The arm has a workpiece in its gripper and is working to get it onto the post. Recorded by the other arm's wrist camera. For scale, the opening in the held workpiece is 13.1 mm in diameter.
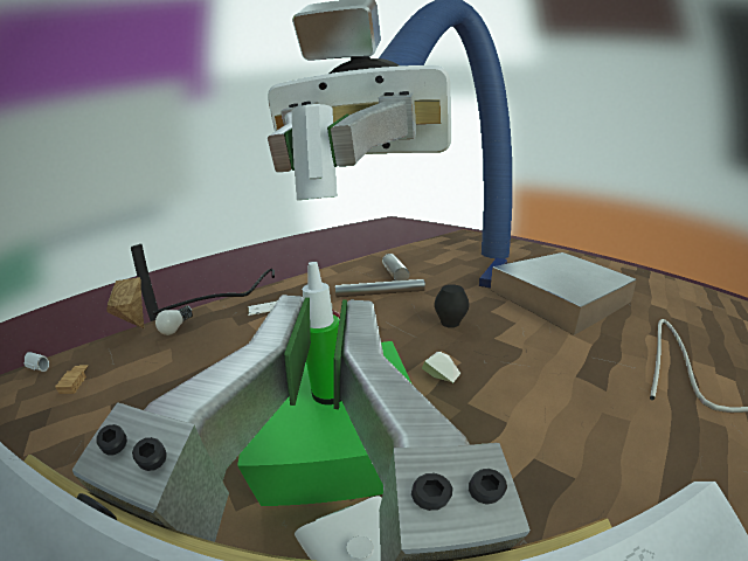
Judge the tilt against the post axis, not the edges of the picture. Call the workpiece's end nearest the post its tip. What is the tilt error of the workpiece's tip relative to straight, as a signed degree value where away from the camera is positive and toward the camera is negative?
-5.4°
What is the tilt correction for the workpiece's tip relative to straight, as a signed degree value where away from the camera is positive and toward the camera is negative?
+5.4°
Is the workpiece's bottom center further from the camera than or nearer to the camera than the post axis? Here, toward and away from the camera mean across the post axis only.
Further
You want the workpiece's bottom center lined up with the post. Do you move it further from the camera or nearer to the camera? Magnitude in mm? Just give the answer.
Nearer, 7.2 mm
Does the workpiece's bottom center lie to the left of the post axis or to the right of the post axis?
Right
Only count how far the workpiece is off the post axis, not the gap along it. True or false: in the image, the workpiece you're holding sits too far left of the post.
False
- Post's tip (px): [312, 263]
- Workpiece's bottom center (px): [317, 198]
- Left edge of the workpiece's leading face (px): [296, 200]
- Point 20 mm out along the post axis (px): [308, 213]
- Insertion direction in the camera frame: [0.04, 0.93, 0.36]
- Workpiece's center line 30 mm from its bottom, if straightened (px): [312, 124]
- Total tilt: 5.4 degrees
